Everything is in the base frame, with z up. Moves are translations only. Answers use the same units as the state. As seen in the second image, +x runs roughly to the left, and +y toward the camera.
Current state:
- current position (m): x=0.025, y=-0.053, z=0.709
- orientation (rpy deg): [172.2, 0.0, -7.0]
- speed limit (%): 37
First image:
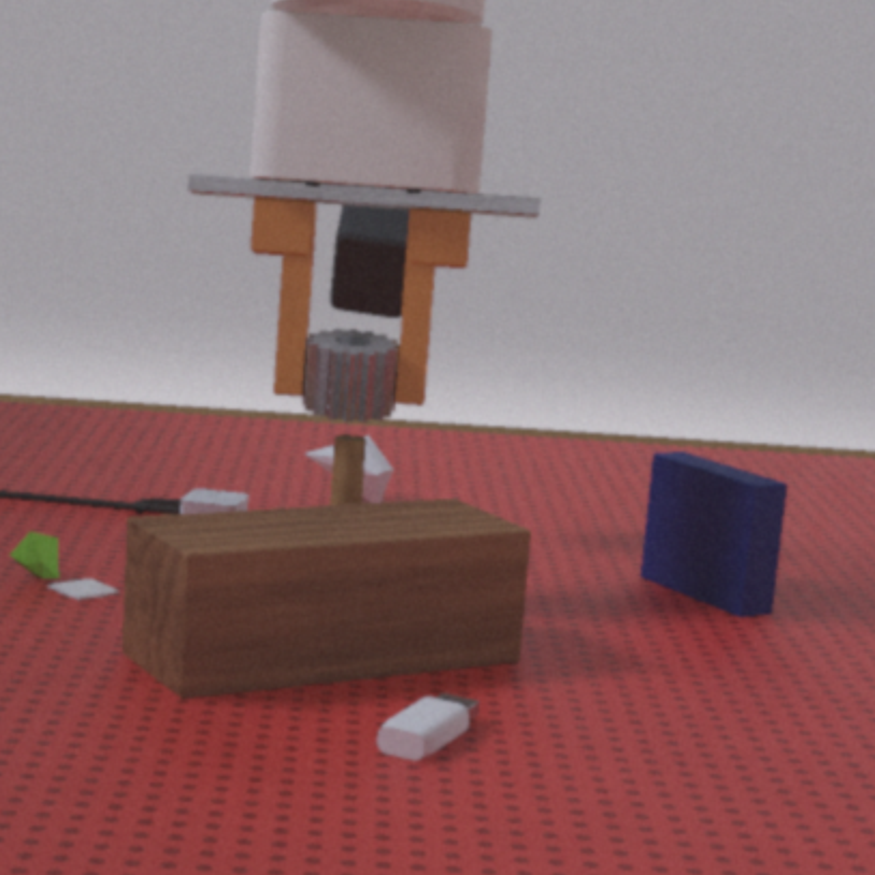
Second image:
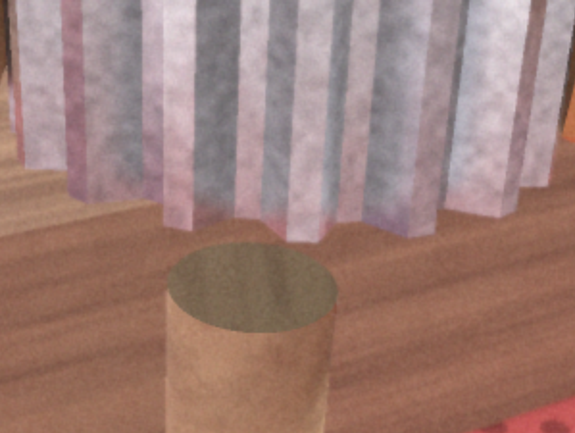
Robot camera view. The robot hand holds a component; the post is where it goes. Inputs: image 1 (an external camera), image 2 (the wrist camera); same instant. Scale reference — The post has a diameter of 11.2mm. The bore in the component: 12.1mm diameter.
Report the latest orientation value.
[172.2, 0.0, -7.0]
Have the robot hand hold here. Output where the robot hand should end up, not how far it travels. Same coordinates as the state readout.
x=0.025, y=-0.053, z=0.709
